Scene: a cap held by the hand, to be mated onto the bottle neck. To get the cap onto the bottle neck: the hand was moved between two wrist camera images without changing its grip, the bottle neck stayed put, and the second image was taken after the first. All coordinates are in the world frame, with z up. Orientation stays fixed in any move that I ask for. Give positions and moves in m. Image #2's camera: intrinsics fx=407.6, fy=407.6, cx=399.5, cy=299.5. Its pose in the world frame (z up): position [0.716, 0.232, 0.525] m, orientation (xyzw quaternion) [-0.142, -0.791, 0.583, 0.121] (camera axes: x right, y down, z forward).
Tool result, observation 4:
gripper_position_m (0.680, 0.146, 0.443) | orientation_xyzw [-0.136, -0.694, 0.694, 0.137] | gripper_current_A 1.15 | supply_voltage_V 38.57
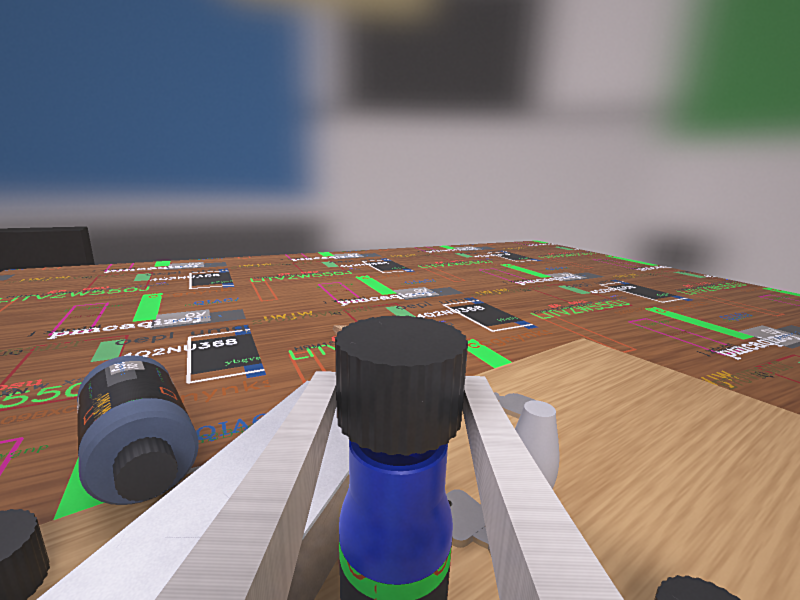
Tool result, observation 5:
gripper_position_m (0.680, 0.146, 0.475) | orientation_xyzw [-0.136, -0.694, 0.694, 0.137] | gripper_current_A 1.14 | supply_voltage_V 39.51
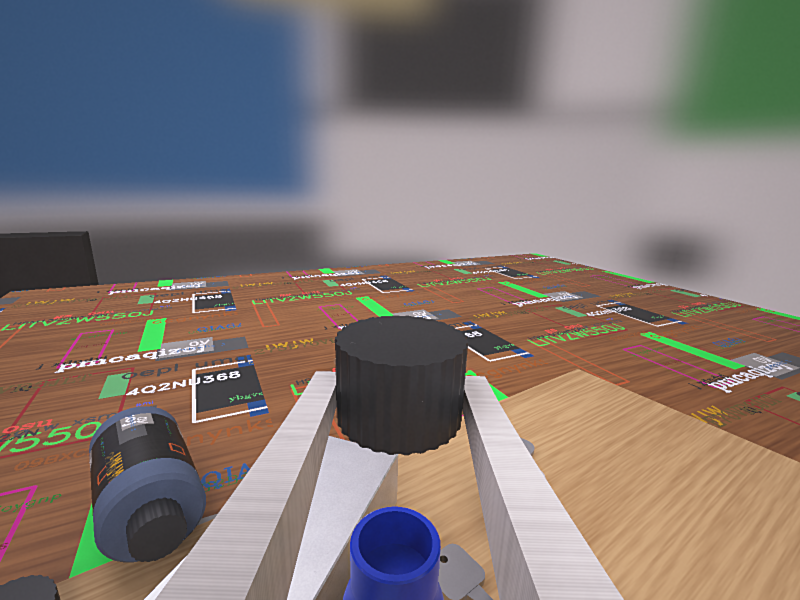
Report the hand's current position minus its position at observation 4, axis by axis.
(0.000, 0.000, 0.032)
